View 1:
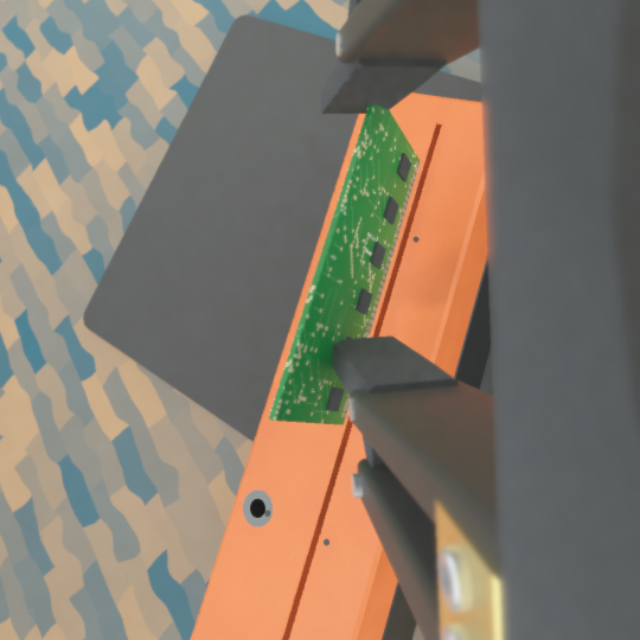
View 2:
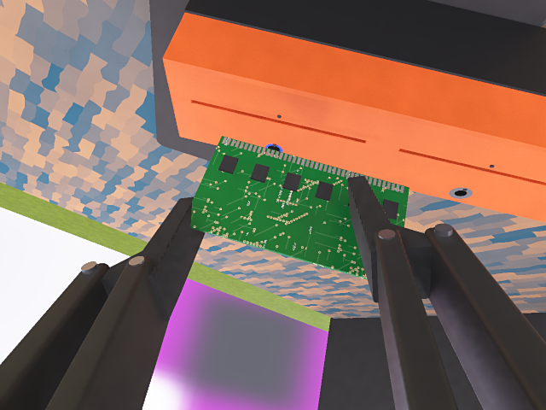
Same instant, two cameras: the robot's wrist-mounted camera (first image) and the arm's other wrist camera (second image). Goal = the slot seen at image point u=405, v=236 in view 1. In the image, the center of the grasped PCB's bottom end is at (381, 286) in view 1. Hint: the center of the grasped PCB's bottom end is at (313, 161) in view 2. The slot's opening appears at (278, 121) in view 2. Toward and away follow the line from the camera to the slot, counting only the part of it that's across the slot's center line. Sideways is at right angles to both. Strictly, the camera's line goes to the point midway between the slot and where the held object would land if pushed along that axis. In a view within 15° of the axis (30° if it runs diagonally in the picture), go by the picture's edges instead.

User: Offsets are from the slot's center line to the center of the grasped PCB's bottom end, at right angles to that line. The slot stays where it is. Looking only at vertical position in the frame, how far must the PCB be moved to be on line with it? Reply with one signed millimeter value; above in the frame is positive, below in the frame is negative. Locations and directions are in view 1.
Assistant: +17.7 mm
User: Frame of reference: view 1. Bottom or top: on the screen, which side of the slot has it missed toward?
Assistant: bottom
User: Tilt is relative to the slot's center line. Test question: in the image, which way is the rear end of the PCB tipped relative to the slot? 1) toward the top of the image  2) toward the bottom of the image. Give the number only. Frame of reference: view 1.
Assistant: 1
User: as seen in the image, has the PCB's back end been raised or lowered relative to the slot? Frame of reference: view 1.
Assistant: it's been raised.
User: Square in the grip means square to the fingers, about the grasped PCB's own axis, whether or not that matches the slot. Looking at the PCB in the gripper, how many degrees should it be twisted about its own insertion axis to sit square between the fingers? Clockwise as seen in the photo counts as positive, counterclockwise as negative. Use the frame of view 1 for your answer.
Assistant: -13.4°
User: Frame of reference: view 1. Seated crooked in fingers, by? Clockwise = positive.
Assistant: +13.4°
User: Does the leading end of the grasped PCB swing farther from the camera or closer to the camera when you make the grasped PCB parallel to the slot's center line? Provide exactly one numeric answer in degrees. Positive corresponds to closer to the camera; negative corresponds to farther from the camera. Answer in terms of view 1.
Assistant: 0.4
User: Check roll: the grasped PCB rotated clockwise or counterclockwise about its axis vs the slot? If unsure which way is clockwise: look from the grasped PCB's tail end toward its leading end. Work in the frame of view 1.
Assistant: Counterclockwise
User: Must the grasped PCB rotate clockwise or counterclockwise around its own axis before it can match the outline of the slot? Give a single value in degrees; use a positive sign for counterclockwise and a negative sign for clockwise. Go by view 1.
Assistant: -2.0
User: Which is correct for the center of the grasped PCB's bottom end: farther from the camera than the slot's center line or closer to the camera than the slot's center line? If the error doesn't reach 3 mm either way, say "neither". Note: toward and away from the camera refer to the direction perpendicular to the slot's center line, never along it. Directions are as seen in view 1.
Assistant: Closer
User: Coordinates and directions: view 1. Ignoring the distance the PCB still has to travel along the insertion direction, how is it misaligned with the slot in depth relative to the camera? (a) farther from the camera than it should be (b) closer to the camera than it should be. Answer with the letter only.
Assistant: b
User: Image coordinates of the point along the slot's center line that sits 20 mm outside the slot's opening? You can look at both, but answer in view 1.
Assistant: (385, 222)
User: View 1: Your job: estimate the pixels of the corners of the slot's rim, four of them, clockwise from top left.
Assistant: (435, 127), (440, 128), (373, 353), (368, 351)
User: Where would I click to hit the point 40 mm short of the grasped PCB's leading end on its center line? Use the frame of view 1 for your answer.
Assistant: (334, 251)
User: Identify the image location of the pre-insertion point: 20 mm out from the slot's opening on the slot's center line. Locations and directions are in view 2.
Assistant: (269, 155)
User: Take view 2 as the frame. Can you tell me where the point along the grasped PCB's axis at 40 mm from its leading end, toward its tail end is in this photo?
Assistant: (290, 242)
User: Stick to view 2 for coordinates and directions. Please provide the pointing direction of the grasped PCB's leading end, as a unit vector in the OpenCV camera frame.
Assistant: [0.27, -0.84, 0.47]
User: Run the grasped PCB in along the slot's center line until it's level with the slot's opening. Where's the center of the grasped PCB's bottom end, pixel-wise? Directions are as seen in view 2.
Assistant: (321, 124)
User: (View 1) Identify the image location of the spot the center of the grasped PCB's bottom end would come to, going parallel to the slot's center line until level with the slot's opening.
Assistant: (403, 295)
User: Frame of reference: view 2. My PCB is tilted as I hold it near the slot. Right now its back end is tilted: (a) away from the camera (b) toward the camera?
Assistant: b
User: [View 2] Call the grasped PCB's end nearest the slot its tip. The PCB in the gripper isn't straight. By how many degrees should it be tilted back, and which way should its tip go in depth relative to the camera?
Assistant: 1.5°, tip toward the camera
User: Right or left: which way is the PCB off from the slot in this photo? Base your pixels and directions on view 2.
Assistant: It's off to the right.
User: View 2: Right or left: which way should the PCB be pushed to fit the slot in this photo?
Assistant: It should be pushed to the left.
